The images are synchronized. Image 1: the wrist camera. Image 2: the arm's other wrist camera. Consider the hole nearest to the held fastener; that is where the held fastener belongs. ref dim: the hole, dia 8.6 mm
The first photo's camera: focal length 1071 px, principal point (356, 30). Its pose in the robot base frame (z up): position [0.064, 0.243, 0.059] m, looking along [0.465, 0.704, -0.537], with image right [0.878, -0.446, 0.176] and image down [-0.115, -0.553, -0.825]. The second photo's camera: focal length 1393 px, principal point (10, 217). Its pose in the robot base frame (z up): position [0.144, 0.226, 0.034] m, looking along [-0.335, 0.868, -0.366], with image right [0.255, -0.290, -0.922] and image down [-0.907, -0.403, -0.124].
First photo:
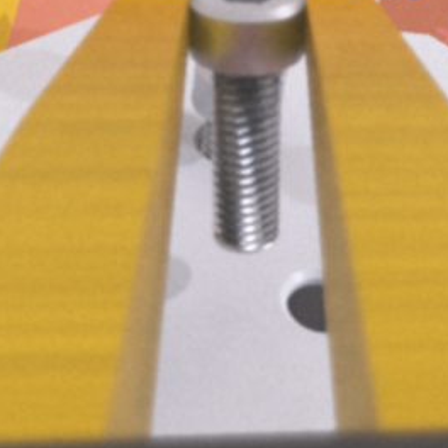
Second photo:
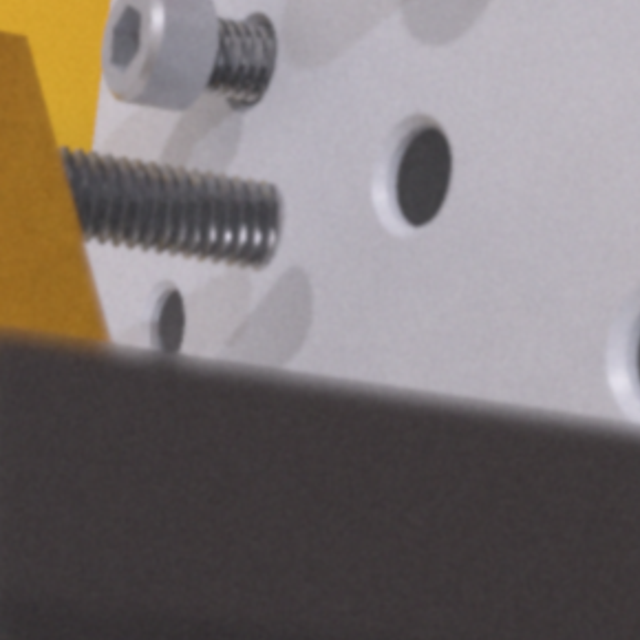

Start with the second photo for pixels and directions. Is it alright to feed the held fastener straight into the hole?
No. Tilt the held fastener's back end 11.5° closer to the camera, pivoting on its tip. Shift the held fastener 6 mm up in the image and 8 mm closer to the camera. Then push it straight in.
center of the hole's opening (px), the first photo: (322, 300)
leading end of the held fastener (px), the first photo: (245, 235)
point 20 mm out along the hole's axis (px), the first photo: (351, 175)
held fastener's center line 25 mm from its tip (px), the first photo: (247, 41)
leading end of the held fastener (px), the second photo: (267, 227)
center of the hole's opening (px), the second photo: (410, 175)
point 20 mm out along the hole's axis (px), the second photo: (199, 140)
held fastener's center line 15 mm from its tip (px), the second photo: (101, 198)
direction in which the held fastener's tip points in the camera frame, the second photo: [0.97, 0.16, 0.17]
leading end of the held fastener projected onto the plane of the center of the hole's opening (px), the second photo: (339, 237)
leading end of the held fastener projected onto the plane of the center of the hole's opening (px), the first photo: (238, 279)
